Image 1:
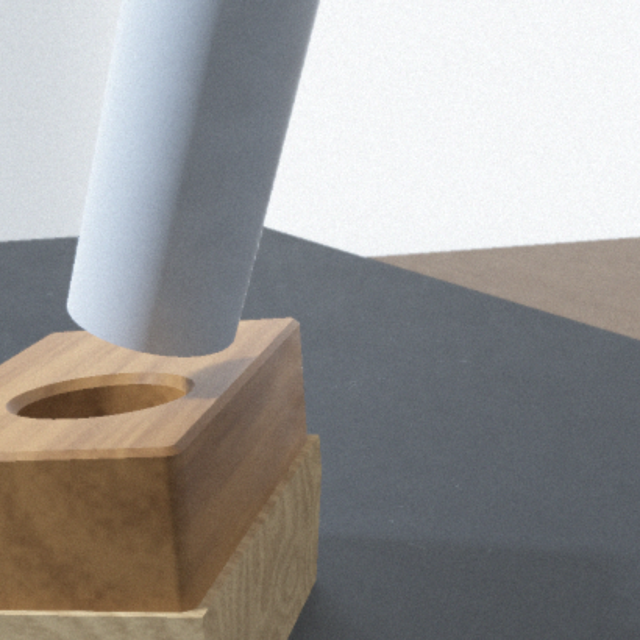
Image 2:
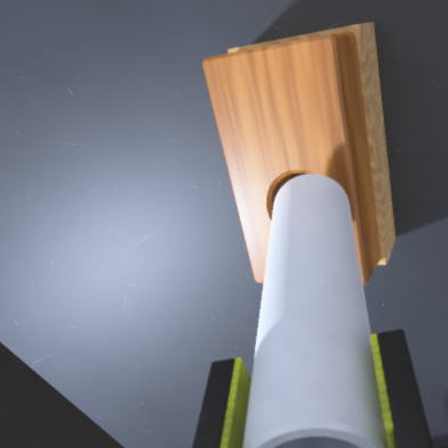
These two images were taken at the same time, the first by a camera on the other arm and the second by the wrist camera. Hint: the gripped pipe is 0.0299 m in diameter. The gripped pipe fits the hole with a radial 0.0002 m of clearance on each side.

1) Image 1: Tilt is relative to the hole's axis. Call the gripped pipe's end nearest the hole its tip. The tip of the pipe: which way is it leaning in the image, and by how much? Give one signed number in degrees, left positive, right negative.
16°

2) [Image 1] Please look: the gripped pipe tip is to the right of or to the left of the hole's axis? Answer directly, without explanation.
right

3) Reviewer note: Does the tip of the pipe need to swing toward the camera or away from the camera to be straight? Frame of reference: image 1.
The tip needs to swing 15° toward the camera.
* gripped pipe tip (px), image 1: (151, 318)
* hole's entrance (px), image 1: (99, 394)
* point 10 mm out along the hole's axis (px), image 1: (93, 338)
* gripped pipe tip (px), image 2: (311, 209)
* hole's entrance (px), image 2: (302, 208)
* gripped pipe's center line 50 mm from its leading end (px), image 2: (313, 281)
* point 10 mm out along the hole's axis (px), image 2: (293, 217)
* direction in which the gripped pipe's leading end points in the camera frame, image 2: [-0.01, -0.55, 0.83]
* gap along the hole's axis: 12.3 mm
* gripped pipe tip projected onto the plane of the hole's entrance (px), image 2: (322, 199)
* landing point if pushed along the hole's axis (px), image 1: (158, 387)

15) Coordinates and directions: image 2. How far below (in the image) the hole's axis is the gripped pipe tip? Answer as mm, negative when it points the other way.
-5.4

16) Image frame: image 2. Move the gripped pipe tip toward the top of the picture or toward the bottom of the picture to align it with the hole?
down
